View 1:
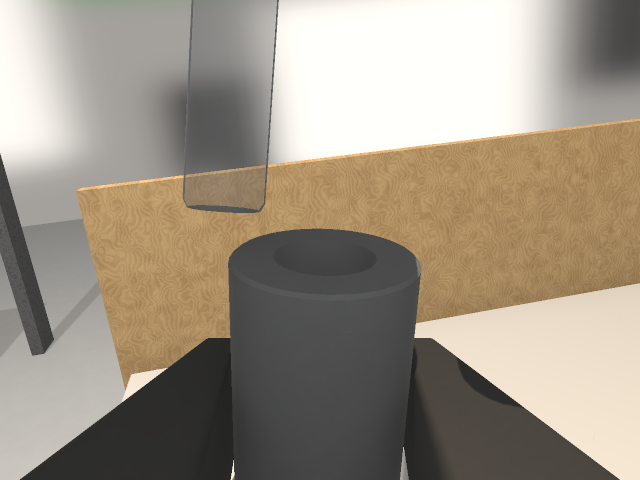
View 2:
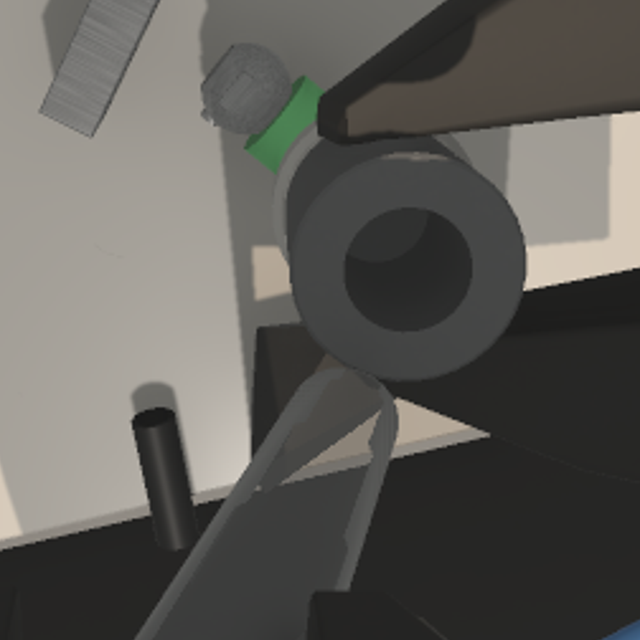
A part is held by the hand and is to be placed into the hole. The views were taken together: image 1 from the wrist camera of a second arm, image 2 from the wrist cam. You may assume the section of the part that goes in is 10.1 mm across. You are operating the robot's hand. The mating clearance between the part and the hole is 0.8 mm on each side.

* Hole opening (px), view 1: (324, 255)
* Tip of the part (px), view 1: (224, 208)
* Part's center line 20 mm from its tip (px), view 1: (233, 41)
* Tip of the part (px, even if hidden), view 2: (344, 417)
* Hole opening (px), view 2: (407, 270)
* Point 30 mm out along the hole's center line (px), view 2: (455, 360)
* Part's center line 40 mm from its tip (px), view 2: (259, 598)
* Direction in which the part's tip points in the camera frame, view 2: [0.26, -0.23, 0.94]
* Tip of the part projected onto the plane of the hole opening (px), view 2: (342, 406)
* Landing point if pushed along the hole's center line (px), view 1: (224, 234)

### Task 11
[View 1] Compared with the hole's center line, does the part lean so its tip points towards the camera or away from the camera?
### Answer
Towards

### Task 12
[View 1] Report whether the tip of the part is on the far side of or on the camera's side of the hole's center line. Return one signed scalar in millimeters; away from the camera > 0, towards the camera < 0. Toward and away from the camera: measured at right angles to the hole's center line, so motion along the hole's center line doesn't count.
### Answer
+8

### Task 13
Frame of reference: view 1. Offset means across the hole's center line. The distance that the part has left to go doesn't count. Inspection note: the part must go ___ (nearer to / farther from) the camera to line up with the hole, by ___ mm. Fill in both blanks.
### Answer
Nearer to, 8 mm

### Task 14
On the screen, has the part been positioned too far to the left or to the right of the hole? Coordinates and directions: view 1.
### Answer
It has been positioned too far to the left.

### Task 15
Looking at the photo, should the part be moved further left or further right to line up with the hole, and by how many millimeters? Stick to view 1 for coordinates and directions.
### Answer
Further right, 12 mm

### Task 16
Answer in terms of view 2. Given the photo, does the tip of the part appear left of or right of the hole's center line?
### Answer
Left

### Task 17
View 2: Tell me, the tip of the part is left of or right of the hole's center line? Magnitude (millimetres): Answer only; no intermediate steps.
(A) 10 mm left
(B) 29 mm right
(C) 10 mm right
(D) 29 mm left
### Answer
A
